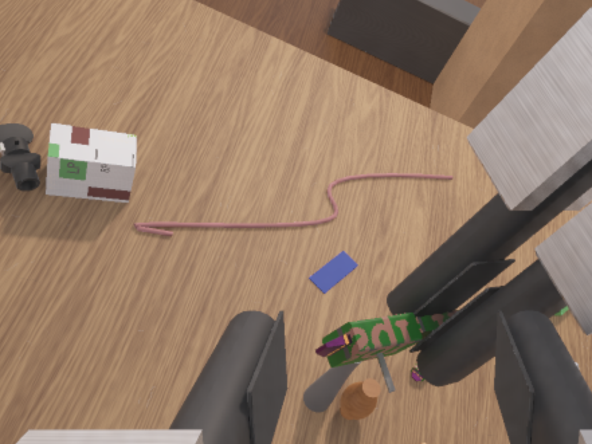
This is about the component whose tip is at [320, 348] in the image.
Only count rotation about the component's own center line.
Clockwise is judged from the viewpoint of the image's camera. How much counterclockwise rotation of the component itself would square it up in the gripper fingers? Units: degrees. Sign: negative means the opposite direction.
8
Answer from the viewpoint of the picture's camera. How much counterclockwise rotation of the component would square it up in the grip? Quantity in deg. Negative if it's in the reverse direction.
8
